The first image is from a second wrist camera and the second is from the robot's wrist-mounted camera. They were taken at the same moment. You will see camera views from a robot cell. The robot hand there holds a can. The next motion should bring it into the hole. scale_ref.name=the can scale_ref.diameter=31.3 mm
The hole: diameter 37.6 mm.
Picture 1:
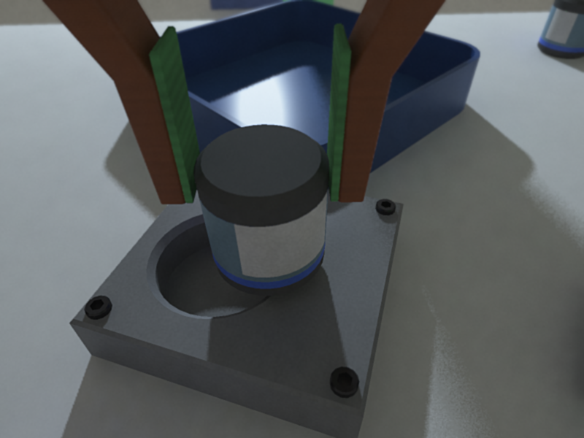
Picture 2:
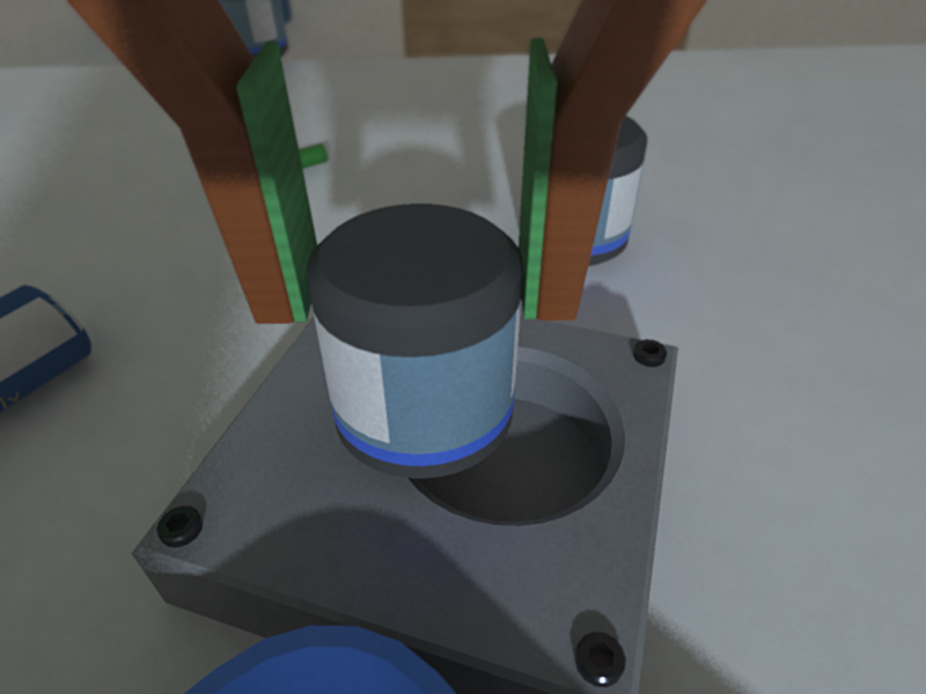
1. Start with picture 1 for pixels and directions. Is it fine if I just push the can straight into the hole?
No. Shift the can 14.5 mm to the left and 3.2 mm further from the camera. Then guide it straight in.
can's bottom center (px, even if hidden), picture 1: x=269, y=254
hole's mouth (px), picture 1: x=219, y=257
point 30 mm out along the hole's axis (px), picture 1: x=203, y=175
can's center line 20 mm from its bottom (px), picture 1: x=265, y=203
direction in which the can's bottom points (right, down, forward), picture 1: [0.02, 0.71, 0.71]
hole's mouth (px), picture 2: x=507, y=424
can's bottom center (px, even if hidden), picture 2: x=424, y=414
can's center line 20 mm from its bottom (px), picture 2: x=419, y=327
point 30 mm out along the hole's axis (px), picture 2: x=514, y=291
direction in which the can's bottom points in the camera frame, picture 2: [0.00, 0.76, 0.65]
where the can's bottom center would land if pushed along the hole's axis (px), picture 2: x=425, y=422
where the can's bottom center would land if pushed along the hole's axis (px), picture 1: x=270, y=258
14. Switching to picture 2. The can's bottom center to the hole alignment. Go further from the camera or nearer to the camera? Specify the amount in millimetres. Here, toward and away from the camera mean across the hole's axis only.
0.6 mm nearer
